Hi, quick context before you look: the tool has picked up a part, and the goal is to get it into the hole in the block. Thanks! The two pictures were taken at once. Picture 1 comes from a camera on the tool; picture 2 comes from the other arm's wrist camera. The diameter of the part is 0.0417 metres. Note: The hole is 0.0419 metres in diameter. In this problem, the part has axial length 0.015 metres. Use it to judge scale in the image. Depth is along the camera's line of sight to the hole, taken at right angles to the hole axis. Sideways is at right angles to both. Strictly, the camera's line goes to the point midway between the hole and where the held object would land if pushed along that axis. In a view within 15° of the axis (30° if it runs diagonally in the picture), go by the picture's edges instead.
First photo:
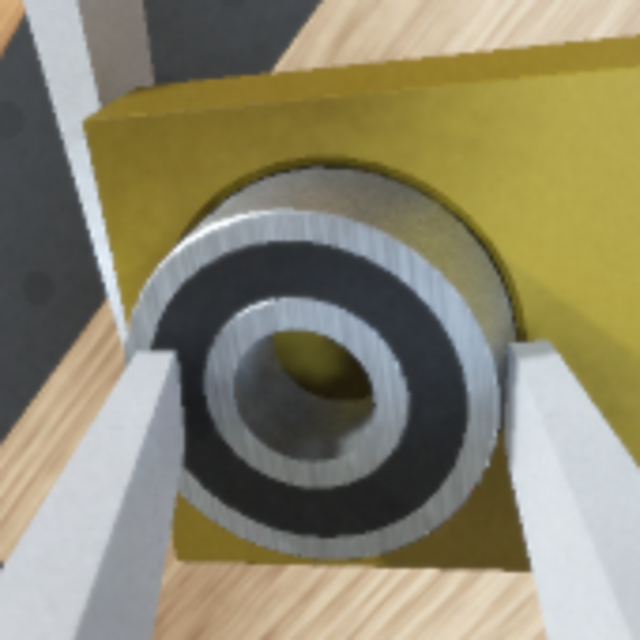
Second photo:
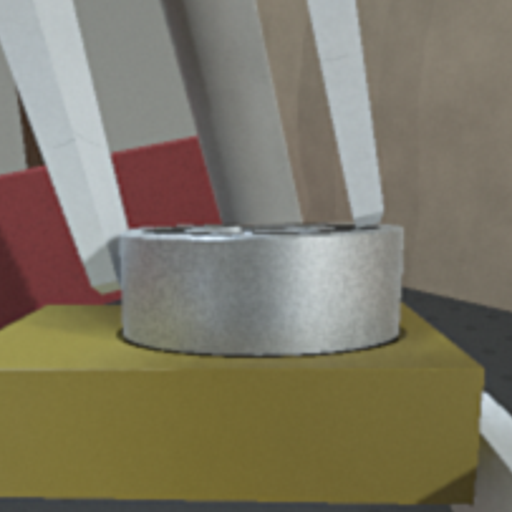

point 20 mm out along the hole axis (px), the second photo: (259, 196)
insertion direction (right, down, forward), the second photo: [0.02, 0.96, 0.26]
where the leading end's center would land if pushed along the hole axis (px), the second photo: (258, 330)
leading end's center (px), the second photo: (258, 329)
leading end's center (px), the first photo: (336, 341)
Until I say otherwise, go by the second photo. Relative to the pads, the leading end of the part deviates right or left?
left
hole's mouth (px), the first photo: (336, 340)
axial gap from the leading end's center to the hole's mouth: 0.2 mm
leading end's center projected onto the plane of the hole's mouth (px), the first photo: (336, 340)
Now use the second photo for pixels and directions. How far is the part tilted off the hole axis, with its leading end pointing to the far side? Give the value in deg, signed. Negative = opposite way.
0.0
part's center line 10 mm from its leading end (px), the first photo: (315, 377)
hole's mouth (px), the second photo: (258, 330)
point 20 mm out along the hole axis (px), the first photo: (291, 417)
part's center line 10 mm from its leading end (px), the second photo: (258, 263)
